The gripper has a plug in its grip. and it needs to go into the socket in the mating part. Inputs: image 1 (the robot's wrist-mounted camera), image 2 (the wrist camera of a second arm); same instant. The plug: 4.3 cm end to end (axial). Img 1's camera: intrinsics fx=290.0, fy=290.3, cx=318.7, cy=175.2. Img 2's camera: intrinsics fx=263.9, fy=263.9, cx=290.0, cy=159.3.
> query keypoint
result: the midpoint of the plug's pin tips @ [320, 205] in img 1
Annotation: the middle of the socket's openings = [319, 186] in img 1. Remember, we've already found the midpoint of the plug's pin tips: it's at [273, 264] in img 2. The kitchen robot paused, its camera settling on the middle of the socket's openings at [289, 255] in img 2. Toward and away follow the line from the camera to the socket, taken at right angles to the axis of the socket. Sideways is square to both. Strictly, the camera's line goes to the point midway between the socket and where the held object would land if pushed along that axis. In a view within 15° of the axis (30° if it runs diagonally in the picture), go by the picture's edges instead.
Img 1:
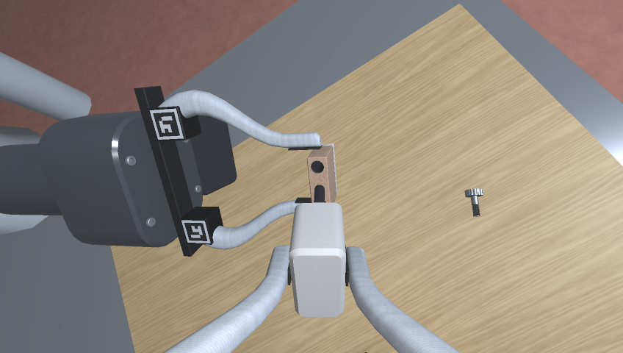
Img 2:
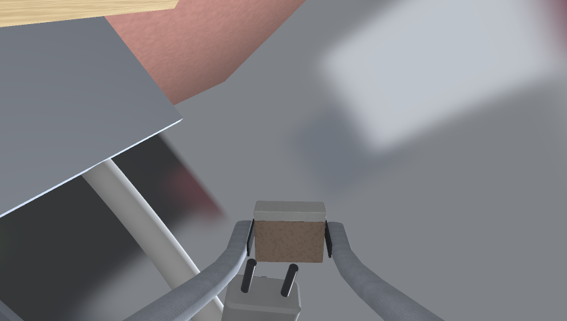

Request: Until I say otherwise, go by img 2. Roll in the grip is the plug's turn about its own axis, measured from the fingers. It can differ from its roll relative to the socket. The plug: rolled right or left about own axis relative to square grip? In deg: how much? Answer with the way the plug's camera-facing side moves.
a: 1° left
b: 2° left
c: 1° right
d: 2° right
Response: b

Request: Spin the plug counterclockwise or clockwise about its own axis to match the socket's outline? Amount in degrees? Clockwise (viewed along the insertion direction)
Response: counterclockwise, 5°

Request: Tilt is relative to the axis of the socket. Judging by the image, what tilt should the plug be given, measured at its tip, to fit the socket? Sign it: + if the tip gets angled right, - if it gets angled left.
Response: -13°

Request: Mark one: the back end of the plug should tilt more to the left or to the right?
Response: right

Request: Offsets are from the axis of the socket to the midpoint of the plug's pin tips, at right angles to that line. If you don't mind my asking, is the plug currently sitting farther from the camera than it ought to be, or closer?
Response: farther

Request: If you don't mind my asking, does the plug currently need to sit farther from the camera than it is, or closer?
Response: closer

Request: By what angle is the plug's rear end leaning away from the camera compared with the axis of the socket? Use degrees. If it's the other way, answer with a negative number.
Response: +9

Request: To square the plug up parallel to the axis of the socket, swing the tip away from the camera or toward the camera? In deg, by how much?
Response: away, 9°
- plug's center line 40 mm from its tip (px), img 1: [318, 280]
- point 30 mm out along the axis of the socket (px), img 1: [304, 218]
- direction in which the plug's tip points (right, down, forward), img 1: [0.02, -0.55, 0.83]
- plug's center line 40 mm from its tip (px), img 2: [257, 318]
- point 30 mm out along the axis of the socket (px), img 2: [288, 308]
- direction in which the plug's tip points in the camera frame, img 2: [0.24, -0.86, -0.45]
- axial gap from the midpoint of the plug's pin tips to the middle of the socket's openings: 5.4 mm
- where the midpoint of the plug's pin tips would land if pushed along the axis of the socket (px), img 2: [273, 254]
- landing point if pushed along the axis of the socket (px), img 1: [322, 200]

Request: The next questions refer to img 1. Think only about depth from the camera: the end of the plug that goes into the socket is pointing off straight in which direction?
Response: Toward the camera

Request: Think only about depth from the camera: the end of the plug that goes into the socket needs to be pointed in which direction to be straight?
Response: Away from the camera
